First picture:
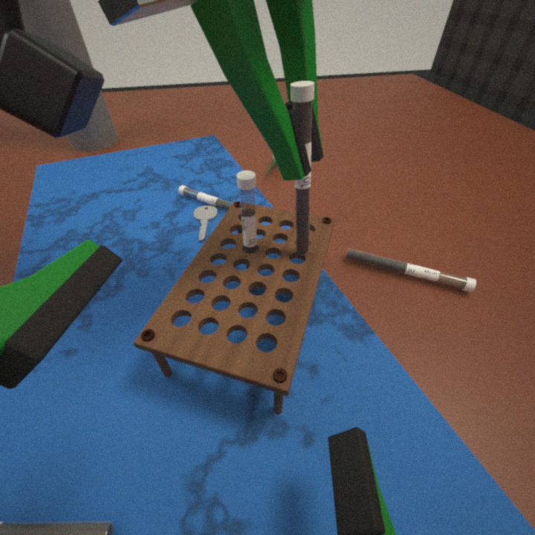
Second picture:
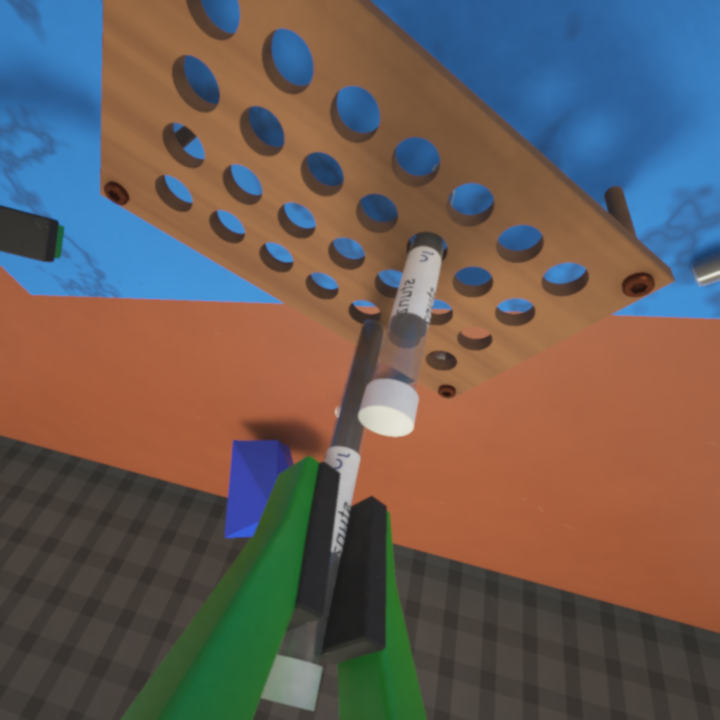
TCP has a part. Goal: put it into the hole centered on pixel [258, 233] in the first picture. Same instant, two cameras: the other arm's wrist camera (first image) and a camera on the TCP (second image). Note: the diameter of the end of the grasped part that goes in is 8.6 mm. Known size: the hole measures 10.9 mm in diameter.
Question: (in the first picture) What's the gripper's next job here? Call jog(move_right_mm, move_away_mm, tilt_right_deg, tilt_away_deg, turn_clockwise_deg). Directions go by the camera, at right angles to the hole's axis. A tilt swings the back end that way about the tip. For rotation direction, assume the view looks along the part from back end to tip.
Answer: jog(-30.4, 19.2, 5, -2, 0)
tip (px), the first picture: (302, 251)
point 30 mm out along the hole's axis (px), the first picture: (257, 196)
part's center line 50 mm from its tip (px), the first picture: (302, 180)
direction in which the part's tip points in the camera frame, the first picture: [0.08, 0.73, 0.68]
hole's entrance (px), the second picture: (472, 282)
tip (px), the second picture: (373, 328)
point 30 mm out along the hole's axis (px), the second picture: (462, 367)
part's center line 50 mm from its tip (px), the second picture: (340, 466)
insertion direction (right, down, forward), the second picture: [0.24, -0.76, 0.60]
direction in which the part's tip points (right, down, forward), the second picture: [0.18, -0.73, 0.66]
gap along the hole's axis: 2 mm
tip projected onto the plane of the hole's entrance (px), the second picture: (374, 324)
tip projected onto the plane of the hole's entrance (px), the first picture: (302, 253)

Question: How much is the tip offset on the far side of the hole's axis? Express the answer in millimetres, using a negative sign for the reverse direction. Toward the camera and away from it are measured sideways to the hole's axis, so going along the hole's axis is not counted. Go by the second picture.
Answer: 25
